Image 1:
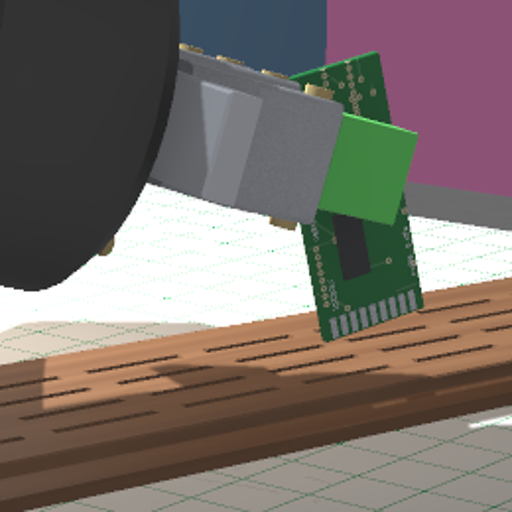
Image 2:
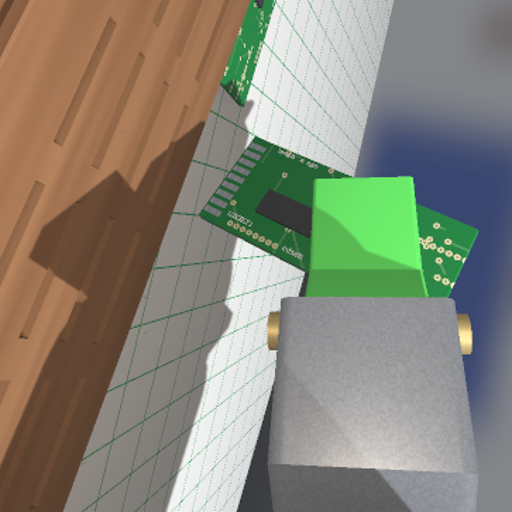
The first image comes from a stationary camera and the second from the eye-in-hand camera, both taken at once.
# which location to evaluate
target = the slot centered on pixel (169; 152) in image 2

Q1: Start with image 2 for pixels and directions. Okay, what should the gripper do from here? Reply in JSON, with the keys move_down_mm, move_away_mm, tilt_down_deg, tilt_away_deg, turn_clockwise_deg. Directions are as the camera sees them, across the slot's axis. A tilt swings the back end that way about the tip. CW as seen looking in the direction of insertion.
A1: {"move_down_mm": -1.9, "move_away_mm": -6.4, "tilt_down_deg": -11, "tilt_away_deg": 7, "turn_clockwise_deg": -11}
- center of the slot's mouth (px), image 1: (348, 374)
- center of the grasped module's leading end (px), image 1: (373, 324)
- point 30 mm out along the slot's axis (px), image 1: (351, 208)
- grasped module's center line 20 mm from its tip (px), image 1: (353, 216)
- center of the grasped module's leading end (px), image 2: (228, 175)
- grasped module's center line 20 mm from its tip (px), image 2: (314, 215)
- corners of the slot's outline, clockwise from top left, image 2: (185, 103), (189, 108), (152, 203), (147, 200)
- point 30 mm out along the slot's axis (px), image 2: (316, 185)
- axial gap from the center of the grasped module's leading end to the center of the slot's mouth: 10.4 mm
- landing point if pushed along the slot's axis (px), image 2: (182, 165)
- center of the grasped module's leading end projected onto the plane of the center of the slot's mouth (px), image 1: (372, 382)
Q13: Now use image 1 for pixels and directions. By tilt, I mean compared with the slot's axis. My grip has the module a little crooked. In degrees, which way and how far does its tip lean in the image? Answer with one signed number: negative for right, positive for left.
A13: -11.3°
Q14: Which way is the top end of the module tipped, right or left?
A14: It's tipped left.
